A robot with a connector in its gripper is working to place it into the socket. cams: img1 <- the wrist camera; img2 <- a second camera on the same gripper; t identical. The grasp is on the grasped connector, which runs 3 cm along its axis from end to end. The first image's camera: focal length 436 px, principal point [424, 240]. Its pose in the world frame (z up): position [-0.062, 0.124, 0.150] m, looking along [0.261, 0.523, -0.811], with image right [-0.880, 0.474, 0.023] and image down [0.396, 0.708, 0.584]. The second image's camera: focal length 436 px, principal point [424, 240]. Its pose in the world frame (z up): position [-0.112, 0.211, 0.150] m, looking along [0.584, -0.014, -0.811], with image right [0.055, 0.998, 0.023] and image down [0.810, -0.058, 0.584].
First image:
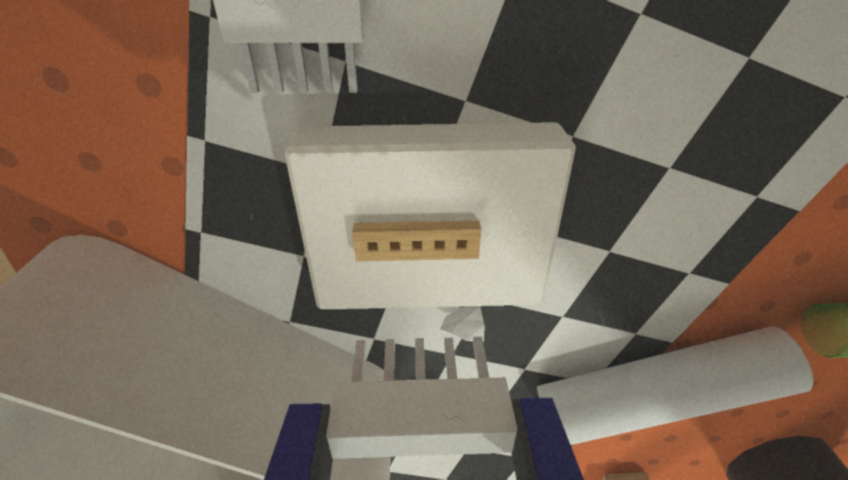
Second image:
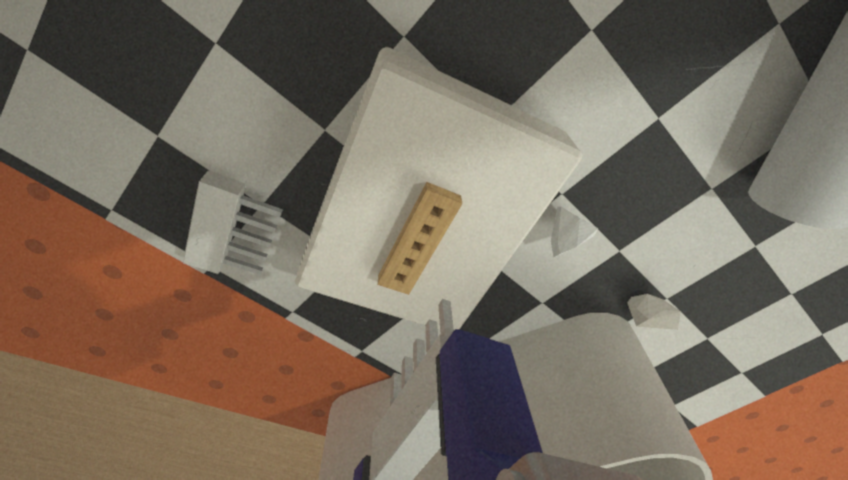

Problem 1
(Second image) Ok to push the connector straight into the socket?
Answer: Yes. It's lined up and straight, so guide it straight in.

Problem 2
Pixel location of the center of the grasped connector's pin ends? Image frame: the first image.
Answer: [419, 341]

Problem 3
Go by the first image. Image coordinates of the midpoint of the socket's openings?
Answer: [417, 245]

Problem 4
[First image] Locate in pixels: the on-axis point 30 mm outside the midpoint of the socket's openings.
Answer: [418, 304]

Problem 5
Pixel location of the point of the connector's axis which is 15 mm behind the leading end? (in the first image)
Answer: [420, 388]

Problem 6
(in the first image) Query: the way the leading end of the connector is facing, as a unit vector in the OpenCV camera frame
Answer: [-0.03, -0.58, 0.81]

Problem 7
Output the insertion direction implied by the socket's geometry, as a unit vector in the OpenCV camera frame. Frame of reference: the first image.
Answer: [-0.02, -0.58, 0.81]

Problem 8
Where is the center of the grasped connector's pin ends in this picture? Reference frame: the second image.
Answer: [418, 342]

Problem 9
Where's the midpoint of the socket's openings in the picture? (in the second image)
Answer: [417, 246]

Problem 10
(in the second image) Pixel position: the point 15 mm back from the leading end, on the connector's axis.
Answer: [419, 388]

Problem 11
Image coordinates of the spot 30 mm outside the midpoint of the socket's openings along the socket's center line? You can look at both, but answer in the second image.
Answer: [418, 306]

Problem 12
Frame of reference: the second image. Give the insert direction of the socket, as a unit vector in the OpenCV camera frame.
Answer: [-0.02, -0.58, 0.81]

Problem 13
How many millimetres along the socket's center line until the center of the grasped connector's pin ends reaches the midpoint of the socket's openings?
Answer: 44.2 mm

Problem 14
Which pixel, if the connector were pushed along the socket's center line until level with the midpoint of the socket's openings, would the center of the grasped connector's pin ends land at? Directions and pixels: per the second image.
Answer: [417, 246]

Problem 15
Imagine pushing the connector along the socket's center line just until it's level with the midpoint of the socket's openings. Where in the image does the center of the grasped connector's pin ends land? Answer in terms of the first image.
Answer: [417, 245]

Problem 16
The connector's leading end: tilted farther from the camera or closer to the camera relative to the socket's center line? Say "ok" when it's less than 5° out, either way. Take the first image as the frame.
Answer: ok
